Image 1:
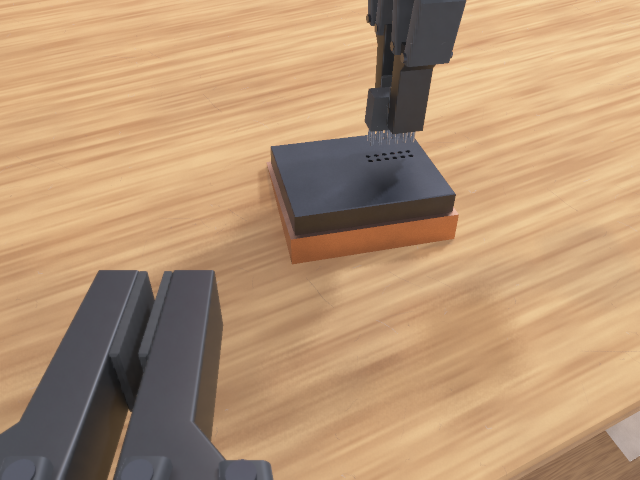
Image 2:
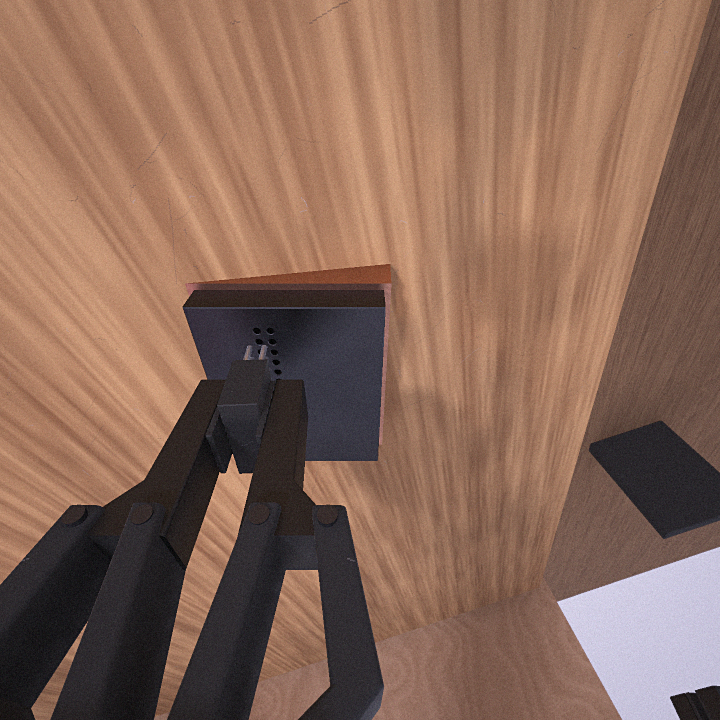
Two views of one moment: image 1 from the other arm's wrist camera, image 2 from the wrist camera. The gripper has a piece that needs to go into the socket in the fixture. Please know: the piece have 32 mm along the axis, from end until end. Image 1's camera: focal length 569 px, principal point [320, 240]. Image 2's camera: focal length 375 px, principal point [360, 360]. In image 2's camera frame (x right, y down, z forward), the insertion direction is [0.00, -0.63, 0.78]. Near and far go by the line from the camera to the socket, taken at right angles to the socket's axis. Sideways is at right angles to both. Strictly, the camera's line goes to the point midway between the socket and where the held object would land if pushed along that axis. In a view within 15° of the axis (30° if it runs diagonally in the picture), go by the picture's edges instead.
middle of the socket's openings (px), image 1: [389, 155]
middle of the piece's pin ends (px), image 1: [390, 140]
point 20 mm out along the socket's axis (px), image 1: [392, 126]
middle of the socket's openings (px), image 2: [268, 357]
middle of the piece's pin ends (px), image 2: [262, 375]
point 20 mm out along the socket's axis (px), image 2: [258, 393]
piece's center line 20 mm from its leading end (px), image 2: [253, 413]
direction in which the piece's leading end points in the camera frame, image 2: [-0.06, -0.60, 0.79]
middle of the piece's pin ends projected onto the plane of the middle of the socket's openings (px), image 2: [268, 358]
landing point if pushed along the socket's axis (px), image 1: [389, 155]

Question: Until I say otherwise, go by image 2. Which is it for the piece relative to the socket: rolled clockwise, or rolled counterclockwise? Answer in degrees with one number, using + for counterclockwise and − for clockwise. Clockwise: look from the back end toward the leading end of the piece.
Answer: 0

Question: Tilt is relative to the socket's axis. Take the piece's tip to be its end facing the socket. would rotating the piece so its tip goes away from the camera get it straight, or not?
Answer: no

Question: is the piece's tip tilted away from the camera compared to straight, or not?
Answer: yes
